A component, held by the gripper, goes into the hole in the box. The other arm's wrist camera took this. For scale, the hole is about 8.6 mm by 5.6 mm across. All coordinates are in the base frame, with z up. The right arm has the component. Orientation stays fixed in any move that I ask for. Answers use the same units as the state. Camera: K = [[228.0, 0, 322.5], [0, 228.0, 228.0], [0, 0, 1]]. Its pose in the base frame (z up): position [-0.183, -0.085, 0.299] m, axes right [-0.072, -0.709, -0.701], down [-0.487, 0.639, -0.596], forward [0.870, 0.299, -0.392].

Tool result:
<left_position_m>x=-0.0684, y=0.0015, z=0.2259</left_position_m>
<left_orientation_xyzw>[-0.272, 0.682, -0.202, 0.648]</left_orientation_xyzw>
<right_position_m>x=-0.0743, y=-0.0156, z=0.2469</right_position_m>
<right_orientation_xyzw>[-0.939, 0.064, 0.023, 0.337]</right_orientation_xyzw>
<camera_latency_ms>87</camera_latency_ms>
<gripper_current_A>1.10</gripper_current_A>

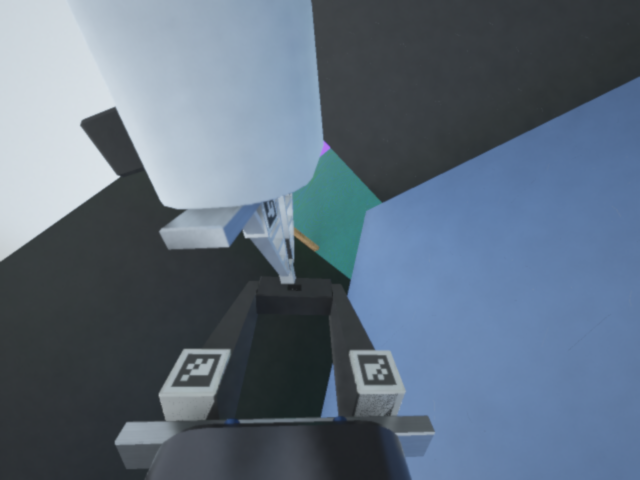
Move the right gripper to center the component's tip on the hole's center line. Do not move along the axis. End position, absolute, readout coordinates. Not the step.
x=-0.0770, y=-0.0181, z=0.2438
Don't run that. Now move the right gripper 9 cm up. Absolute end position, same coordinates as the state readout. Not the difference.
x=-0.0743, y=-0.0156, z=0.3369
